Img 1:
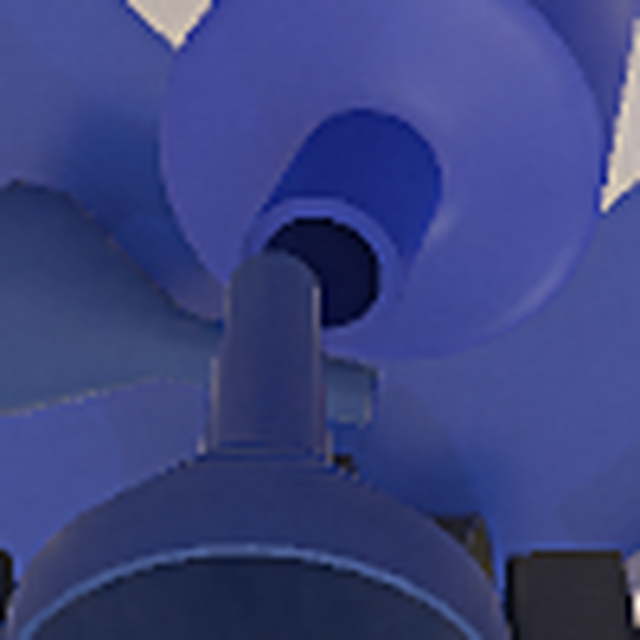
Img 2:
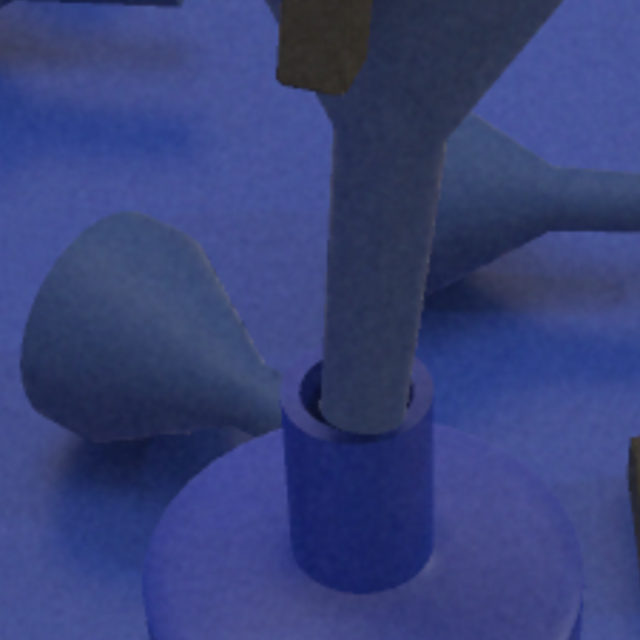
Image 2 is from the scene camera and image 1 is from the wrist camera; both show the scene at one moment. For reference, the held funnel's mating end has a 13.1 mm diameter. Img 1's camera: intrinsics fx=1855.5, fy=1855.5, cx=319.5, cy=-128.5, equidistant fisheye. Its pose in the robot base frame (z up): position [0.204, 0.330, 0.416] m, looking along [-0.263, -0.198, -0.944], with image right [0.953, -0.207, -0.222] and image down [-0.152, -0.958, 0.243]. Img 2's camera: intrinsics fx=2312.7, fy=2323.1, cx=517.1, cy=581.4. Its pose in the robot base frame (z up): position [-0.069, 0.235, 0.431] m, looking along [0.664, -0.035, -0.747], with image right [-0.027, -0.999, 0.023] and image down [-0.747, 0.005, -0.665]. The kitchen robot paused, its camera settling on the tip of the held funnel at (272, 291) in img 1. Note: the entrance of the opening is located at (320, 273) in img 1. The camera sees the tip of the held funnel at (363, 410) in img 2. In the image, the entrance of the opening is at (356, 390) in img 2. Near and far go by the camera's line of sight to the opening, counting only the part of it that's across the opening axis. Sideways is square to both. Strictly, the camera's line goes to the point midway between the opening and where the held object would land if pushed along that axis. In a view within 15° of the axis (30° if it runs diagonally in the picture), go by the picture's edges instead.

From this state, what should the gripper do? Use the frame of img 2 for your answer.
Tilt the held funnel's rear end 7 degrees left and 12 degrees to the near side, pivoting on its tip. Shift the held funnel 1 mm left and 6 mm to the far side. Then slide it straight in.
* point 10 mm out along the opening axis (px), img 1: (300, 312)
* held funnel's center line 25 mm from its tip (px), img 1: (267, 414)
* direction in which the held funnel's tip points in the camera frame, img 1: [0.00, -0.31, 0.95]
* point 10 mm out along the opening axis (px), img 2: (354, 330)
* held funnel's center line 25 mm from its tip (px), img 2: (380, 229)
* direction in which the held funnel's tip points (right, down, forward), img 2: [-0.12, 0.80, 0.59]
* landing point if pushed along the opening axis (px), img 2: (363, 421)
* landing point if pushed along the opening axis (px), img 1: (276, 284)
